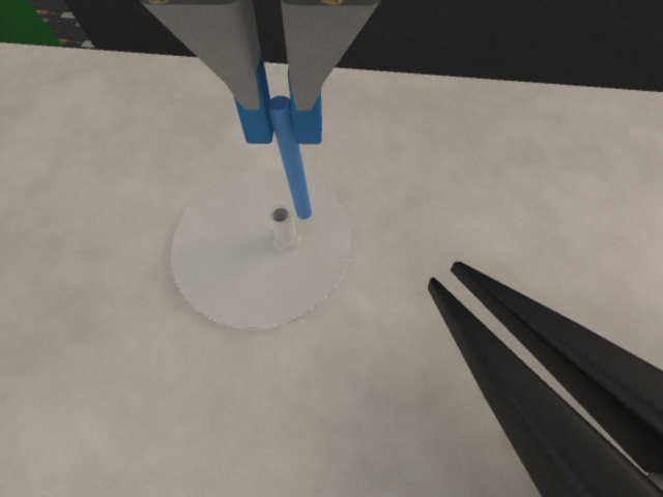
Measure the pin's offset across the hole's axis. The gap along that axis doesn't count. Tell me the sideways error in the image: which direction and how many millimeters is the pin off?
Right, 12.3 mm
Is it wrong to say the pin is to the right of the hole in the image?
No
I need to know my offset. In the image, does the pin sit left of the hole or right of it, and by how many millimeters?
Right of it, 12.3 mm
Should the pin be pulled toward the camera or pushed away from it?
pushed
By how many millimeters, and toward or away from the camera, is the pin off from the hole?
4.1 mm toward the camera.
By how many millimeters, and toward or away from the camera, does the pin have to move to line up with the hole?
4.1 mm away from the camera.
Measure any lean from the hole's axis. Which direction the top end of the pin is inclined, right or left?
It is inclined to the left.
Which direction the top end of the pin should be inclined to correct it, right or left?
It should be inclined to the right.
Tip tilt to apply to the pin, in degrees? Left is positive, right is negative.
+2.5°
